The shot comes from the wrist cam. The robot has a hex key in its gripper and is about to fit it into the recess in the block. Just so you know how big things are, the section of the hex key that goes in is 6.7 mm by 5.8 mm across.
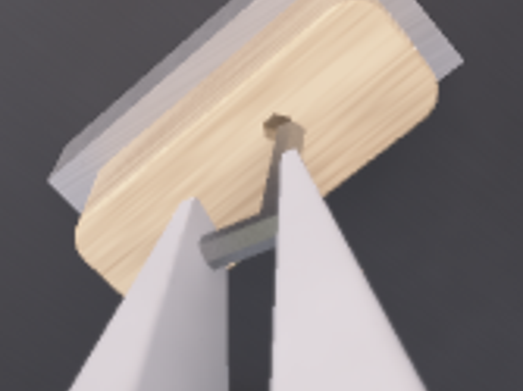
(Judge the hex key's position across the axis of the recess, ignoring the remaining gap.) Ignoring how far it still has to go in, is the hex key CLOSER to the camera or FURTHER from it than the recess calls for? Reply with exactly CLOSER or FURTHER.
CLOSER

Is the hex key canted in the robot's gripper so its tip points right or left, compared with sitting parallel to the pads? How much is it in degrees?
Right, 8°

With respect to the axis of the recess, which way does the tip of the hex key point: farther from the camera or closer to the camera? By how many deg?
Closer, 4°

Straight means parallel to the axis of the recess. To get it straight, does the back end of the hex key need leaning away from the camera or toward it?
Toward the camera

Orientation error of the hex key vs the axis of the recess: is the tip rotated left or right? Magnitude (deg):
Right, 7°

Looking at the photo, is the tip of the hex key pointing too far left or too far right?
It's pointing too far right.

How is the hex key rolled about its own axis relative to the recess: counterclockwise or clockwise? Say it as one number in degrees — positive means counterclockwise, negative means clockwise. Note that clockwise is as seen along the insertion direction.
-13

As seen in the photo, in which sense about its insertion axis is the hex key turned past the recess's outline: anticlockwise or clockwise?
clockwise
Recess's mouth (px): (278, 128)
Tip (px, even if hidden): (291, 133)
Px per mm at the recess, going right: 4.4
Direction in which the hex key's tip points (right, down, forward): [0.13, -0.48, 0.87]
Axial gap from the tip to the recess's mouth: 10.1 mm
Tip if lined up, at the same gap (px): (279, 143)
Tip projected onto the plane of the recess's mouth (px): (289, 118)
